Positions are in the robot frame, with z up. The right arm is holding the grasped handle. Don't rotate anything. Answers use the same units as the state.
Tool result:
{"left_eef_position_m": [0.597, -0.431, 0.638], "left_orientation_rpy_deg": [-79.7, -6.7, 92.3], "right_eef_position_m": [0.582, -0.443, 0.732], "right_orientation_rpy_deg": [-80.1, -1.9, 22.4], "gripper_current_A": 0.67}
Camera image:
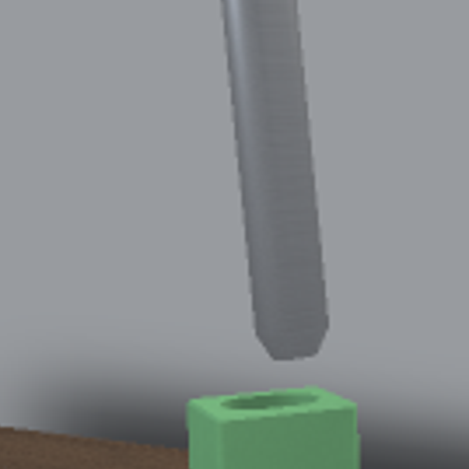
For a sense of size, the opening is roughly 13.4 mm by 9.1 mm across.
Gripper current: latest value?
0.67 A
